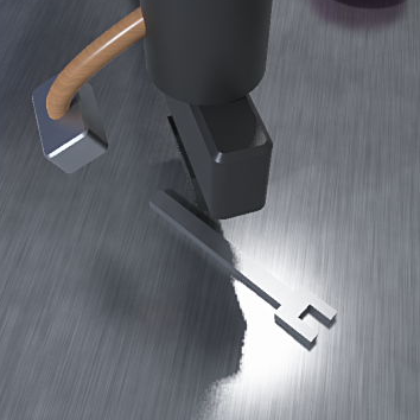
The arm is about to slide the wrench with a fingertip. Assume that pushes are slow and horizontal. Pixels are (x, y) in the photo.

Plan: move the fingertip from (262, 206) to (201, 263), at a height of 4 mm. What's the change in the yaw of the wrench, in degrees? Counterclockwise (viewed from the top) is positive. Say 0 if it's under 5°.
26
